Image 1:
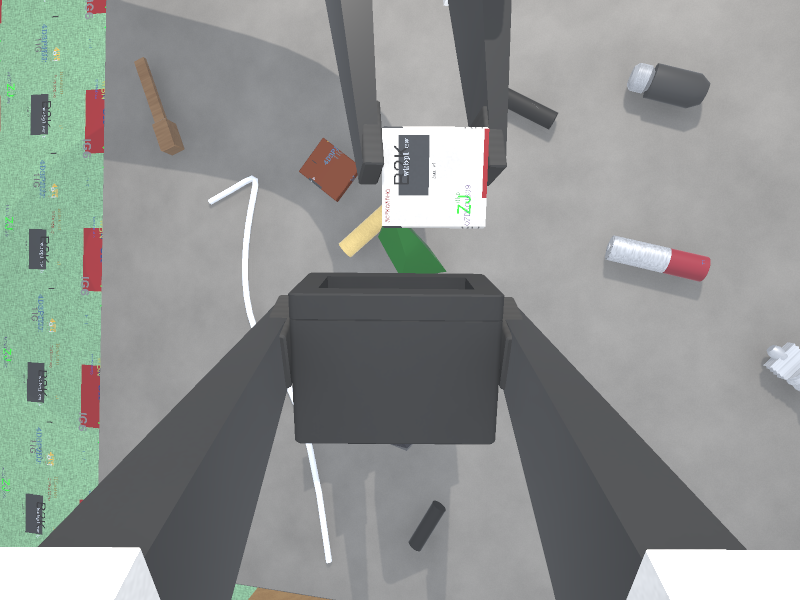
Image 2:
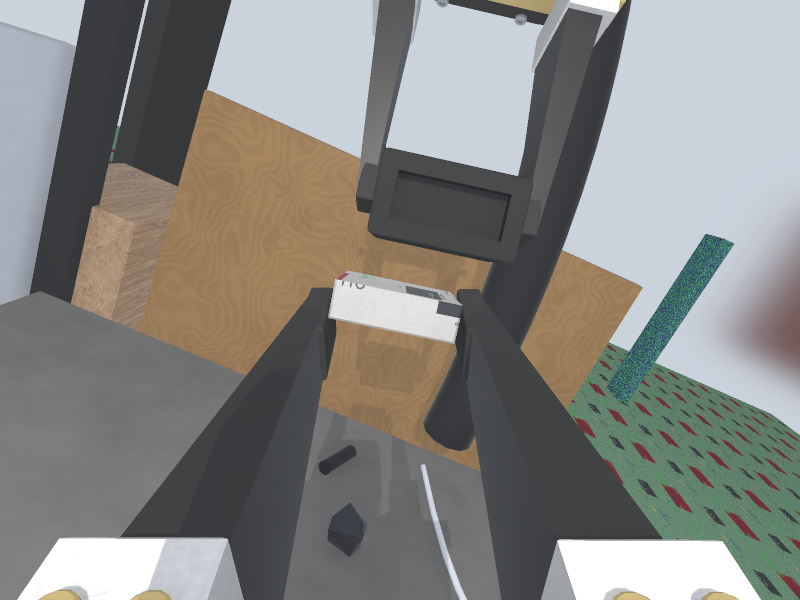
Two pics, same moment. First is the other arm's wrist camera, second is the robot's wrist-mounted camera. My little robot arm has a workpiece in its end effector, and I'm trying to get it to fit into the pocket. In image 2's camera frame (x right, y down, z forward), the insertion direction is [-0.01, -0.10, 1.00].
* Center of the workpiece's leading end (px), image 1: (432, 227)
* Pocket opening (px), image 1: (396, 282)
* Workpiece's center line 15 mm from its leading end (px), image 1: (433, 178)
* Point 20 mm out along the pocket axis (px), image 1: (397, 202)
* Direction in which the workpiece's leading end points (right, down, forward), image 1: [-0.01, 0.98, 0.19]
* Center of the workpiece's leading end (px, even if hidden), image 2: (395, 296)
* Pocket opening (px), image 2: (450, 206)
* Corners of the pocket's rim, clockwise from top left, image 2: (398, 169), (511, 194), (500, 242), (388, 217)
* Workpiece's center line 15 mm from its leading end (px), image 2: (395, 303)
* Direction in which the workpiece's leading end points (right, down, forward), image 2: [0.00, -0.14, 0.99]
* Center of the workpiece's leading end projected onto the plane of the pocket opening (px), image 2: (395, 293)
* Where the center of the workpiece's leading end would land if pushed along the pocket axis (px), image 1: (431, 263)
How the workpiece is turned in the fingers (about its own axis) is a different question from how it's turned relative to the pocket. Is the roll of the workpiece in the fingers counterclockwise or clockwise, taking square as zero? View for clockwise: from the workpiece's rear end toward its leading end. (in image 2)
Clockwise
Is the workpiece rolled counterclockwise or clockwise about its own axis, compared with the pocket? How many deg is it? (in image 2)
0 deg
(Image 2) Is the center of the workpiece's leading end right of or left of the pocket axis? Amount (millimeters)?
18 mm left
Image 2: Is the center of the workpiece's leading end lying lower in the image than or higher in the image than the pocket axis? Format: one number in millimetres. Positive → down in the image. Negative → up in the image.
28
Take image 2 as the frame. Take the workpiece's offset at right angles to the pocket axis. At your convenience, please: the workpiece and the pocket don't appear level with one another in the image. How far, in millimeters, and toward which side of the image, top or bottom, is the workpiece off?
Toward the bottom, 28 mm
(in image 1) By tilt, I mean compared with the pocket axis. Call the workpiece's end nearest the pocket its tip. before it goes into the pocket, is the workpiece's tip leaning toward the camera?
yes
